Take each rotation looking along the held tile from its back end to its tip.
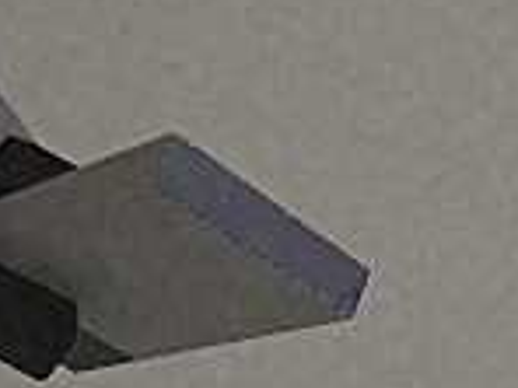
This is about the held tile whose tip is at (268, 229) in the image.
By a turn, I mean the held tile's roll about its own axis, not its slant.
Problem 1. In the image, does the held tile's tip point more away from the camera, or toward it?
Toward
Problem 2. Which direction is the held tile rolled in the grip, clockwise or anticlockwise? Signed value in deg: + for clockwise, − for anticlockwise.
9
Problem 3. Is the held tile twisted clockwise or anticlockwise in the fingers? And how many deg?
Clockwise, 9°
